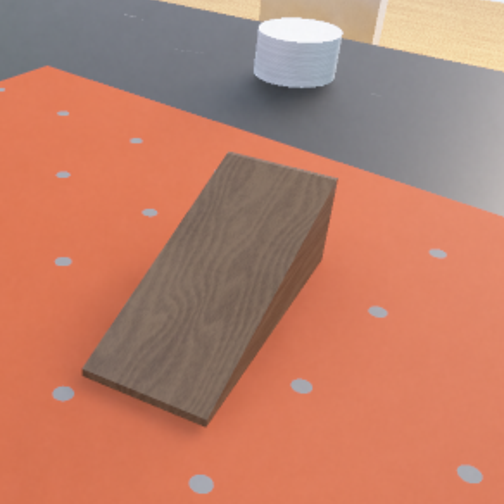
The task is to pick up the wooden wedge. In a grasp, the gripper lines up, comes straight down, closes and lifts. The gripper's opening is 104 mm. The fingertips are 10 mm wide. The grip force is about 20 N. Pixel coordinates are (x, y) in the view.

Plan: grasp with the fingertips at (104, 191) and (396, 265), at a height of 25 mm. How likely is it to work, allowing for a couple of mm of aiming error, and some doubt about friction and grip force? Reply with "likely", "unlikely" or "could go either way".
could go either way
